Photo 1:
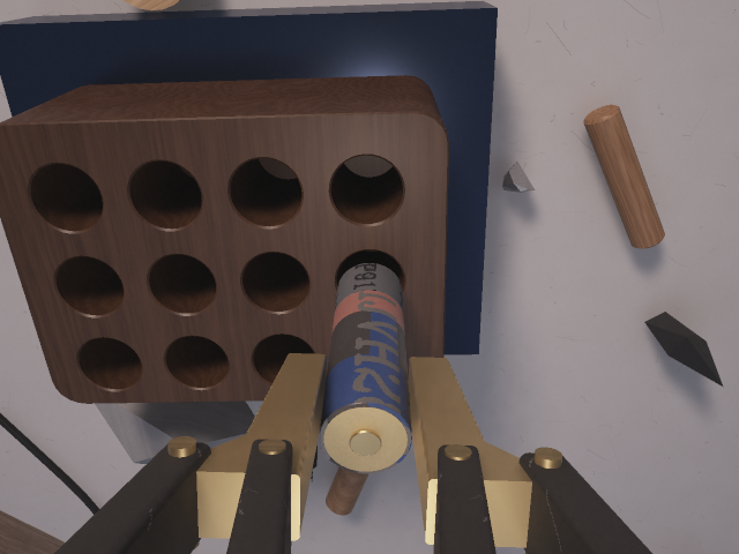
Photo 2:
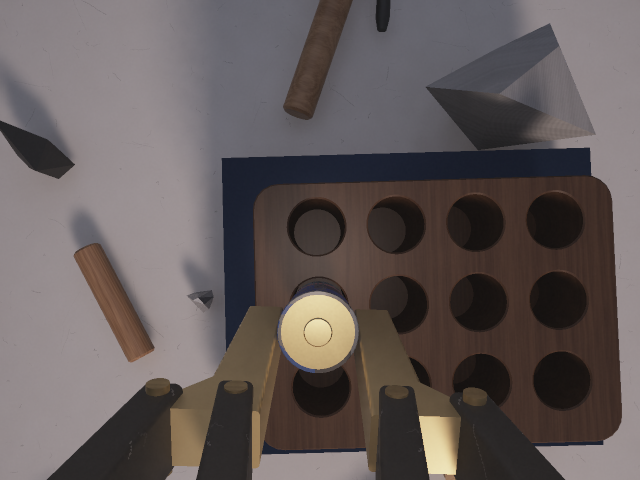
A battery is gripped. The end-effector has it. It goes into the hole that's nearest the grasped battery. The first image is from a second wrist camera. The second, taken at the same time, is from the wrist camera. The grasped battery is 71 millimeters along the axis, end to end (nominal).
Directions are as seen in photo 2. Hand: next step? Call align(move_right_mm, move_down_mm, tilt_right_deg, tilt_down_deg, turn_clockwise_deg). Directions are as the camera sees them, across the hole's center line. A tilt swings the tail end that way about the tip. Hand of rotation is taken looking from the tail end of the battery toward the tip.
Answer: align(0.0, -0.2, 0, 0, 0)
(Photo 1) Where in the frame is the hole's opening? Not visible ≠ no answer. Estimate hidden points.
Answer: x=370, y=281
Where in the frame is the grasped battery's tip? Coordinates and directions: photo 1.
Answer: x=369, y=291
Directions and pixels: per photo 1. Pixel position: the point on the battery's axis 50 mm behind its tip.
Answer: x=367, y=386
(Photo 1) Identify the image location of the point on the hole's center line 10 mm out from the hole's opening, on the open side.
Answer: x=369, y=296
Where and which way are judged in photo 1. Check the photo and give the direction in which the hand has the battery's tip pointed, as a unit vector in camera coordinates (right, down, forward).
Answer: [0.01, -0.46, 0.89]
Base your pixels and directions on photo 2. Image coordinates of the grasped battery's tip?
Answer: x=318, y=308
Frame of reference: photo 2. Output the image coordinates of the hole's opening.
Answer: x=318, y=306
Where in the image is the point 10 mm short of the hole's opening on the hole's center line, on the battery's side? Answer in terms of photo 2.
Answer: x=318, y=308
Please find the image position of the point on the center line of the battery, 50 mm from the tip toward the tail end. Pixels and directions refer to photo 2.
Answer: x=318, y=323
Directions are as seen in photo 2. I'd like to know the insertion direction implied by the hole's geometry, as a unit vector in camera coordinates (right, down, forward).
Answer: [0.00, 0.03, 1.00]
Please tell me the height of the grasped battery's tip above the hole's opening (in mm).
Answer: 7.3 mm
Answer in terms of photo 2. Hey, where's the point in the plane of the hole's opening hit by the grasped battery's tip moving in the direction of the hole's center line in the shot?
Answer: x=318, y=306
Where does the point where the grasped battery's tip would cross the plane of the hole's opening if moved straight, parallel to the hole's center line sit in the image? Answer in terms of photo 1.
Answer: x=370, y=281
